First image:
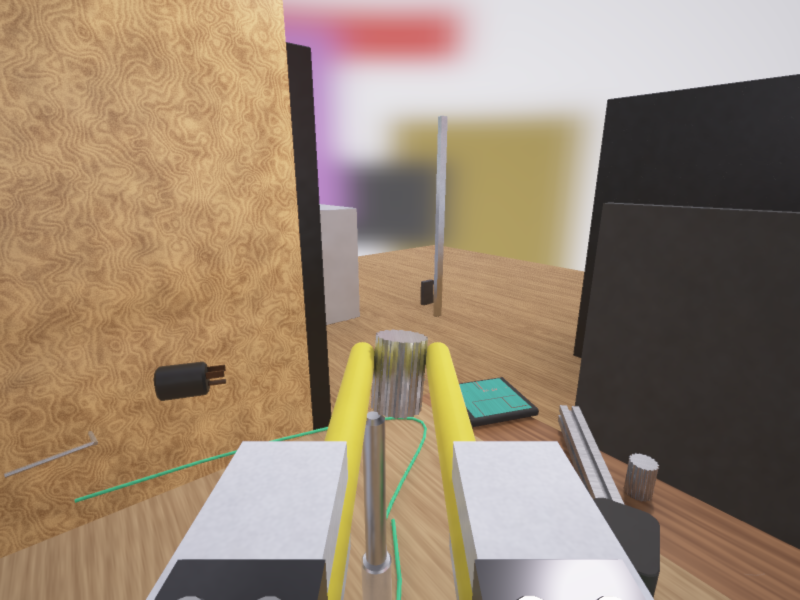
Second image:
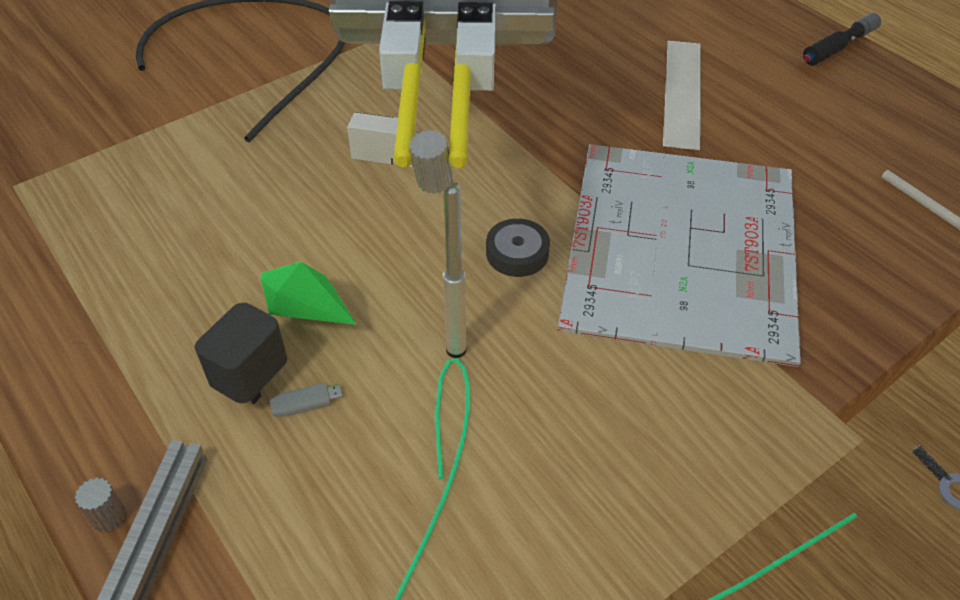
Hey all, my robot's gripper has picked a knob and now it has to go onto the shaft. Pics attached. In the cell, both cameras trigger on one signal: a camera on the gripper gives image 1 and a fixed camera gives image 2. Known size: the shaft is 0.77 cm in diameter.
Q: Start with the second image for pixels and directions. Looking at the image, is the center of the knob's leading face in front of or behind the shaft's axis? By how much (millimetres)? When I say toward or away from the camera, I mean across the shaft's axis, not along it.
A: behind, 0.7 mm

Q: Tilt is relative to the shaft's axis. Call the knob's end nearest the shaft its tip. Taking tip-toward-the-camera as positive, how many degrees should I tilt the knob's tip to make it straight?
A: 8 degrees

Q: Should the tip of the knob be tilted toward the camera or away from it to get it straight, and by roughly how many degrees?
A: Toward the camera, 8°

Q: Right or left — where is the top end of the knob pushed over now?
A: It is pushed over to the left.

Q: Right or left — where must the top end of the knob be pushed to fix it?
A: It must be pushed to the right.

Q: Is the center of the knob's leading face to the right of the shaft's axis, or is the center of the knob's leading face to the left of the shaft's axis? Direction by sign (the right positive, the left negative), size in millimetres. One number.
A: -7.3

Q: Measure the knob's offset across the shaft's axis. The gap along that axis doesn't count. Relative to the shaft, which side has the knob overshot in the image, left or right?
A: Left
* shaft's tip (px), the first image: (373, 415)
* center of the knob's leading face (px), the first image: (395, 407)
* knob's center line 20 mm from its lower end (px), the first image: (401, 347)
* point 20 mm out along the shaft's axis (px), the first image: (372, 358)
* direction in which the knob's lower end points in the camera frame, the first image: [-0.08, 0.98, 0.15]
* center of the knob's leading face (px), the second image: (435, 179)
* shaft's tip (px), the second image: (451, 185)
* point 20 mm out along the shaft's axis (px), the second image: (450, 151)
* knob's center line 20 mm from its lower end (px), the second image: (429, 149)
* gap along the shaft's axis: 3.0 mm
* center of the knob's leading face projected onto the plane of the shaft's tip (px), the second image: (435, 184)
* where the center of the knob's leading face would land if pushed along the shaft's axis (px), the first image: (396, 415)
